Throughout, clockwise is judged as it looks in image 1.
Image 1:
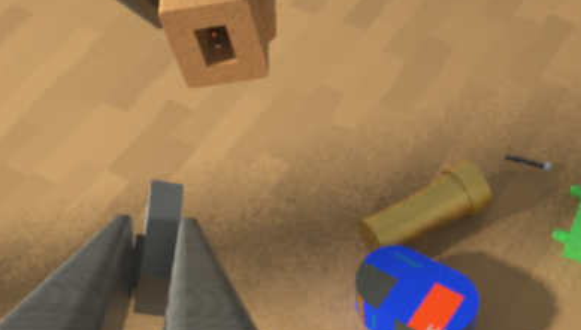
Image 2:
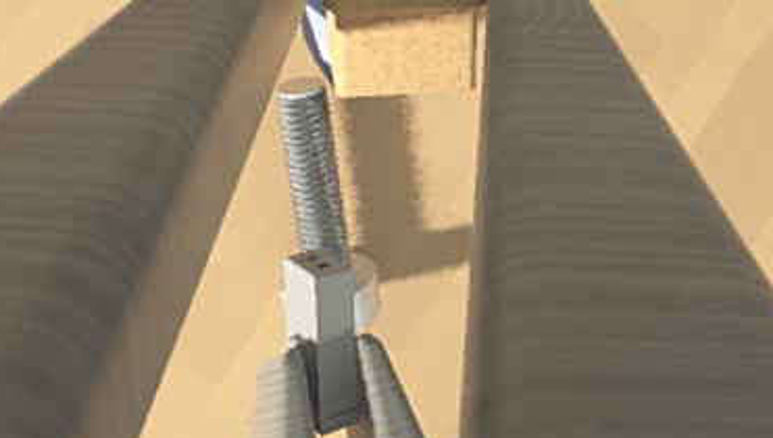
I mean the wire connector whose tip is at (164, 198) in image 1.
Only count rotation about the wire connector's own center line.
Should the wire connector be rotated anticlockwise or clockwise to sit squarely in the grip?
anticlockwise

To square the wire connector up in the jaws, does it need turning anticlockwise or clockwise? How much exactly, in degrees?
8.5° anticlockwise
